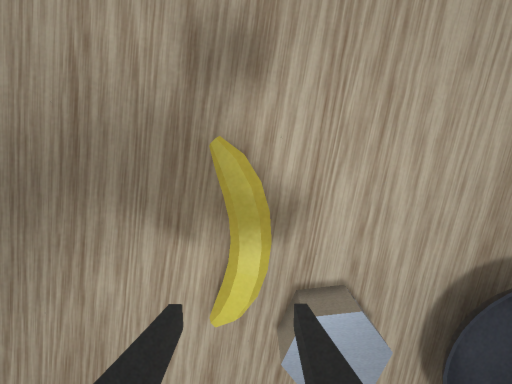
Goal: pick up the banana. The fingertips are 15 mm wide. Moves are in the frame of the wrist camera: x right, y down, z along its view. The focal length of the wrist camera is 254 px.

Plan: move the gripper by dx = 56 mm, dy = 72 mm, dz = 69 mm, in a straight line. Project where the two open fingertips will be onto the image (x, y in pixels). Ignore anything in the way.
[279, 364] and [352, 363]

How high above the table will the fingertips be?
27 mm

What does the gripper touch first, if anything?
The hexagonal solid steel block

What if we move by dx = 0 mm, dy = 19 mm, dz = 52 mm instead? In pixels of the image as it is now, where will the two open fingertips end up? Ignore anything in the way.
[203, 306] and [283, 306]

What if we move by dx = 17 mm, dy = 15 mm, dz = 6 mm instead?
[217, 338] and [323, 337]

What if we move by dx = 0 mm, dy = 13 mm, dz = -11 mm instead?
[176, 354] and [297, 353]
